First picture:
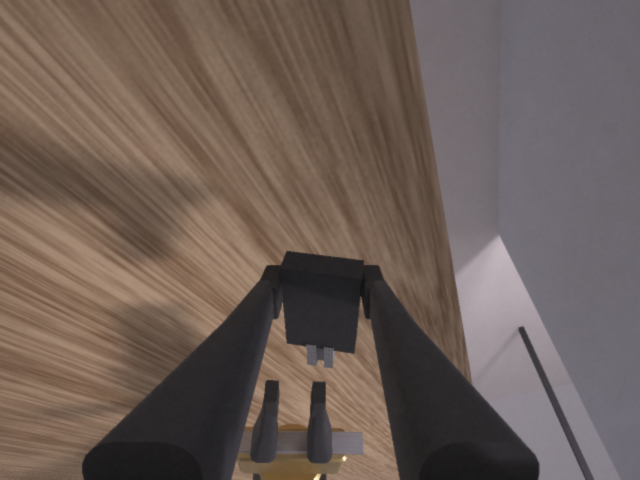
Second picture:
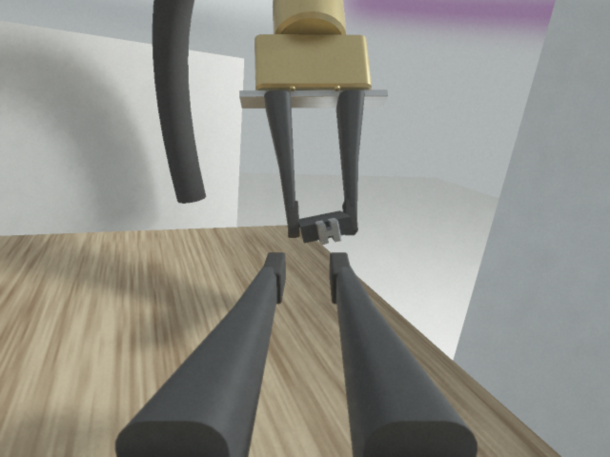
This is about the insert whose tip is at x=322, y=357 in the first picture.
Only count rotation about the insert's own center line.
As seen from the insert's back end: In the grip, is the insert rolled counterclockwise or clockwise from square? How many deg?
10° clockwise
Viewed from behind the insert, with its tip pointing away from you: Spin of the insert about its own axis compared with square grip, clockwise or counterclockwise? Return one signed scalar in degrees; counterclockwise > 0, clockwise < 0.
-10
